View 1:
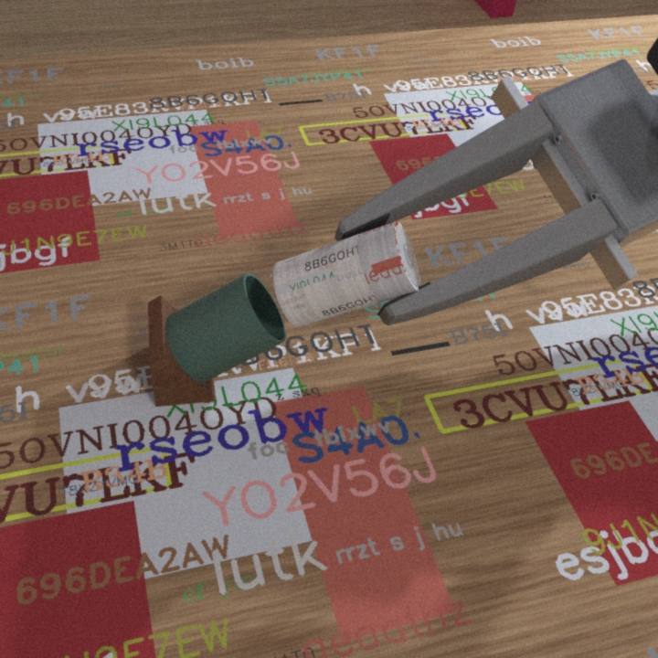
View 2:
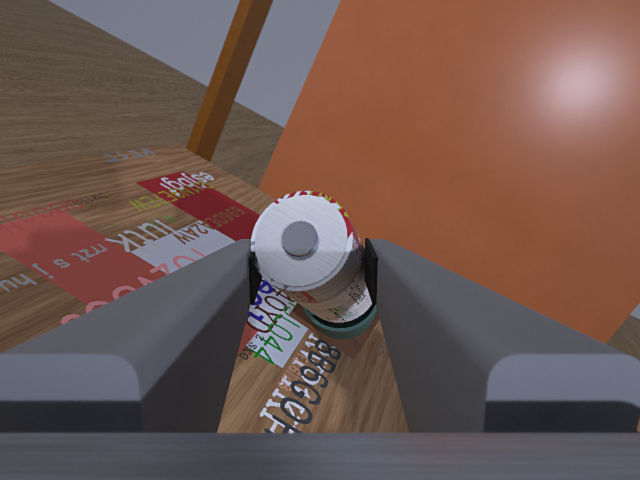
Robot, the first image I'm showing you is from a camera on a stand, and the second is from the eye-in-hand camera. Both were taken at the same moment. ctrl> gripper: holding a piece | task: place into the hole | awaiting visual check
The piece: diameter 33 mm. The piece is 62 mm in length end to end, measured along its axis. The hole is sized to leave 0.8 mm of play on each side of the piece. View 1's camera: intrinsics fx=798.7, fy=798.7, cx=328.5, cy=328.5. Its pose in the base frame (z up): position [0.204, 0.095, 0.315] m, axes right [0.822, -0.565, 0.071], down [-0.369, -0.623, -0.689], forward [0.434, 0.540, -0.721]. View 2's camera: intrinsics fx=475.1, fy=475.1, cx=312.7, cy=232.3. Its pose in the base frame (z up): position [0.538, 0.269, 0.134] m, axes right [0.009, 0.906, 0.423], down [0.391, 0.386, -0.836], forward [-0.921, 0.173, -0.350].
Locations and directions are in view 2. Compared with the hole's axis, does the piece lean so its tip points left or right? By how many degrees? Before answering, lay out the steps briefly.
Tip at (339, 283)
50 mm back along its center line: (309, 249)
If it were straight, that would be at (335, 255)
The difference has a component of 26.2 px left
At about 3.04 px/mm, that's 26.2 / 3.04 = 8.6 mm
Its back end leans asin(8.6 / 50) = 10° that way, so its tip points right
Answer: 10° right
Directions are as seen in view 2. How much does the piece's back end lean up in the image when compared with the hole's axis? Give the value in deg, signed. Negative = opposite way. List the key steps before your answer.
Tip at (339, 283)
50 mm back along its center line: (309, 249)
If it were straight, that would be at (335, 255)
The difference has a component of 6.7 px up in the image
At about 2.95 px/mm, that's 6.7 / 2.95 = 2.3 mm
Its back end leans asin(2.3 / 50) = 3° that way, so its tip points down in the image
Answer: +3
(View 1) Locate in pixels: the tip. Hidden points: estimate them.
(288, 294)
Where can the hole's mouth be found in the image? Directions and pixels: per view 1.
(265, 307)
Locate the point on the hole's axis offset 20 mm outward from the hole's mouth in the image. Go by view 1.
(300, 289)
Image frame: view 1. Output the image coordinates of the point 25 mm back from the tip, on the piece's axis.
(336, 279)
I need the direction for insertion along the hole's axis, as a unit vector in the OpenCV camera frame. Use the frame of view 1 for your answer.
[-0.86, 0.44, 0.25]
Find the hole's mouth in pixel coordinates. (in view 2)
(339, 289)
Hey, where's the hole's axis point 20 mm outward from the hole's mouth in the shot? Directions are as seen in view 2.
(338, 280)
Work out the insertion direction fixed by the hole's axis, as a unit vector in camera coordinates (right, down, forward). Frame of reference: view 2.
[0.08, 0.29, 0.95]
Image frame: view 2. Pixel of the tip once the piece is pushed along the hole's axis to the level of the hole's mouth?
(340, 289)
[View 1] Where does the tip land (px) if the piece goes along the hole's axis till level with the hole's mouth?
(265, 307)
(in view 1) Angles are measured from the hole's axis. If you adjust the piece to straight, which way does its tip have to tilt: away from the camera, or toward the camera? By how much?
Toward the camera, 5 degrees
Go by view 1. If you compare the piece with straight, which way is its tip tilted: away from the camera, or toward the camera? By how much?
Away from the camera, 5 degrees
